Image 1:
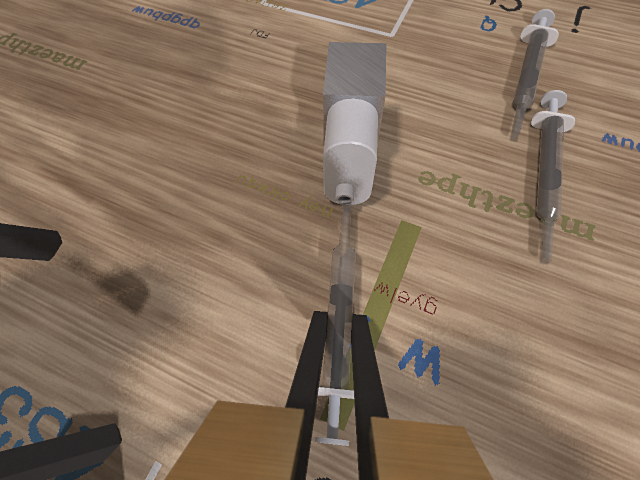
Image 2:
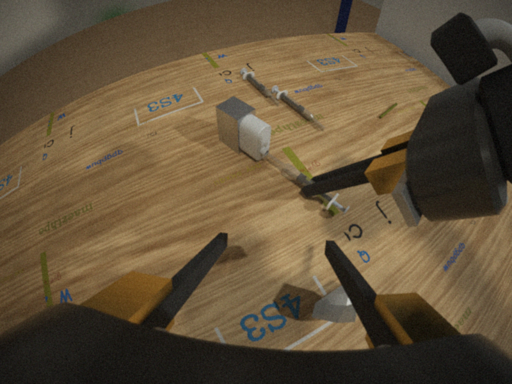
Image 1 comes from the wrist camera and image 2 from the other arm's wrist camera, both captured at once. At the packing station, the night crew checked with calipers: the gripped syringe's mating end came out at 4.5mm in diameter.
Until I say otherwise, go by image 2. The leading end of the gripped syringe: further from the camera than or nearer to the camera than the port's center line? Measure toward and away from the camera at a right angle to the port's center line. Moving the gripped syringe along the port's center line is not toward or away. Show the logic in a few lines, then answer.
Image 2: tip at x=267, y=154, port at x=266, y=153
Image 1: tip at x=347, y=203, port at x=344, y=199
Let g be the gap along the axis, d the offset away from image 2's camera, and s the offset downward in image 2
s ≈ 0.5 mm
In image 2 it looks 1.3 mm out along the axis: 0.92 g + 0.4 d = 1.3
In image 1 it looks 1.2 mm across the axis (right is positive): 0.58 d - 0.82 s = 1.2
Solving: g = 0.2 mm, d = 2.8 mm
Answer: Further
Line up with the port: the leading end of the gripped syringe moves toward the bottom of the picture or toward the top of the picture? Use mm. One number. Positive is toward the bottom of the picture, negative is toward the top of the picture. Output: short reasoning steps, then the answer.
Tip at x=267, y=154, port at x=266, y=153
Gap along the axis ≈ 0.2 mm
Pushed straight in, it lands at x=267, y=154
Its miss has a component of 0.5 px toward the bottom of the picture
Scale that way ≈ 1.03 px/mm
Offset = 0.5 / 1.03 = 0.5 mm
Answer: -0.5
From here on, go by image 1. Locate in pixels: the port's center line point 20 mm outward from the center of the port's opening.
x=341, y=241
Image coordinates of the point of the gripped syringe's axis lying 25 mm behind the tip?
x=343, y=256
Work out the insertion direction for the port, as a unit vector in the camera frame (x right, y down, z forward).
[0.10, -0.89, 0.45]
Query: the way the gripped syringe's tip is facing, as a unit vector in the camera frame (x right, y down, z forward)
[0.10, -0.89, 0.45]
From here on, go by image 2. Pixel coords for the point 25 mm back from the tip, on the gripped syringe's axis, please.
x=287, y=168
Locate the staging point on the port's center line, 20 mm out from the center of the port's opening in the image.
x=282, y=164
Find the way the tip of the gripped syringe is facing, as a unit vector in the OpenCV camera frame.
[-0.74, -0.59, 0.34]
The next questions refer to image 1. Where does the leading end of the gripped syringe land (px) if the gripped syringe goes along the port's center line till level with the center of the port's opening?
x=347, y=203
